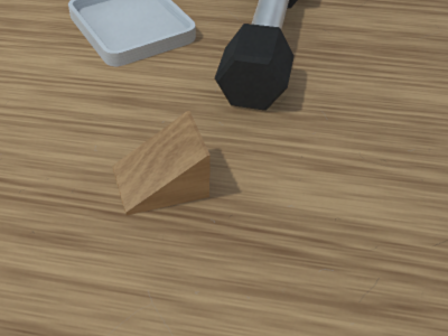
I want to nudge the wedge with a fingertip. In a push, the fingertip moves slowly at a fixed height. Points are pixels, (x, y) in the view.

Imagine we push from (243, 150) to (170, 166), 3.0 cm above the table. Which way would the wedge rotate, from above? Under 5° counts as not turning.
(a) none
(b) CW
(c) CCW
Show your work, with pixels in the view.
In the view, it goes mostly left.
The center of mass is at (170, 166). Projected to the push's height, it's at (169, 146).
The push's line passes below the center of mass.
Pushing left, below the center of mass, turns it clockwise.
Answer: b
